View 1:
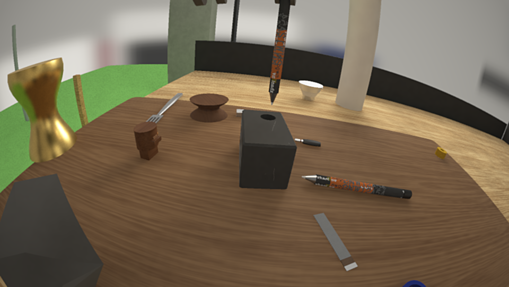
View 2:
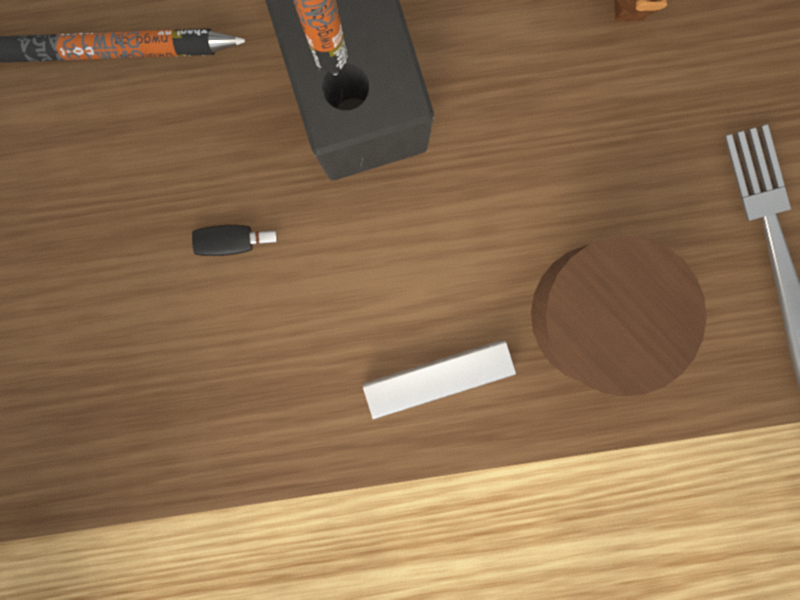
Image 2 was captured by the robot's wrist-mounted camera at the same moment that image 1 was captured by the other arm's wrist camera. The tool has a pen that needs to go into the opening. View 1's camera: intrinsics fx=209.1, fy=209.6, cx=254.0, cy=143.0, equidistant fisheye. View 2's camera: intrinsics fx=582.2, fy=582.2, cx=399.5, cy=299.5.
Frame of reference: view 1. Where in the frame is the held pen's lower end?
(271, 105)
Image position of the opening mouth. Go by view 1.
(268, 117)
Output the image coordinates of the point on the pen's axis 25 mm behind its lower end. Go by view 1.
(274, 81)
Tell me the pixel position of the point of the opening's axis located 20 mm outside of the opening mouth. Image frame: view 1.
(270, 99)
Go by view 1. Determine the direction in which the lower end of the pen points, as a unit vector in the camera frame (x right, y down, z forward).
[-0.10, 0.87, 0.49]
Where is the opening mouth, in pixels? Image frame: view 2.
(345, 87)
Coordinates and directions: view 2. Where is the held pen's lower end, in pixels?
(335, 73)
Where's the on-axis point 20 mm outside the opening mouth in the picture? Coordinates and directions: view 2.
(339, 64)
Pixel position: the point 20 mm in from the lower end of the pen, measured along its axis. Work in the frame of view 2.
(328, 47)
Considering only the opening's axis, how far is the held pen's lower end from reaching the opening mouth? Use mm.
14 mm
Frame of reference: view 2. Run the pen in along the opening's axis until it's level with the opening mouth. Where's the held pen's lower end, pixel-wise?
(340, 88)
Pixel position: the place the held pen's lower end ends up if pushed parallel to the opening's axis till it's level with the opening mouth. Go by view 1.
(270, 117)
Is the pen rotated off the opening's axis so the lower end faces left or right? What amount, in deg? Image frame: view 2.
0 deg
